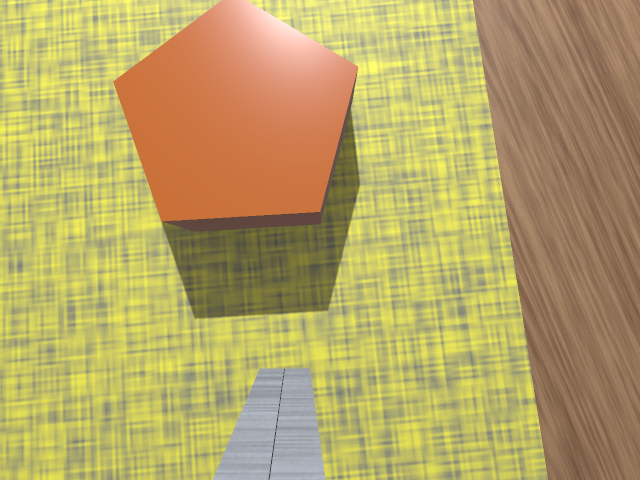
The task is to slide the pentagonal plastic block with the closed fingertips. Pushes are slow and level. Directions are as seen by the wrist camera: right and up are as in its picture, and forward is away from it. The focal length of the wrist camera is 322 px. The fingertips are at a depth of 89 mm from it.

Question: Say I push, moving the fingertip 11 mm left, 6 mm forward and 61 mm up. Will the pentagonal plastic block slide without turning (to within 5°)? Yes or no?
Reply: Yes
